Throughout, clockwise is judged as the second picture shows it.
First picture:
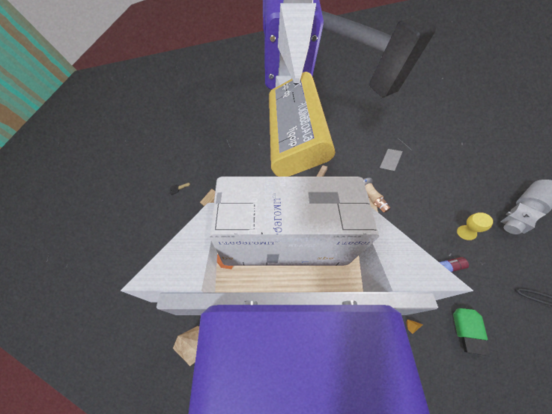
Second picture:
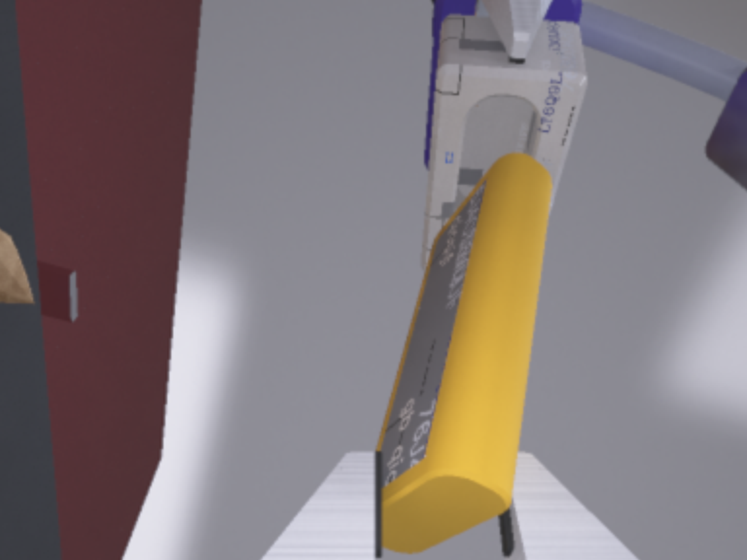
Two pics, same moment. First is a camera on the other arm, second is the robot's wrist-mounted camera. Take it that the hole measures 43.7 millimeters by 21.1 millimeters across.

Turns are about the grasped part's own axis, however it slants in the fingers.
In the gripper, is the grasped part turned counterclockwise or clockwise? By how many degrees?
Clockwise, 29 degrees

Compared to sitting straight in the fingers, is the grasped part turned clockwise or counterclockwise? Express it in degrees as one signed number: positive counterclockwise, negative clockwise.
-29
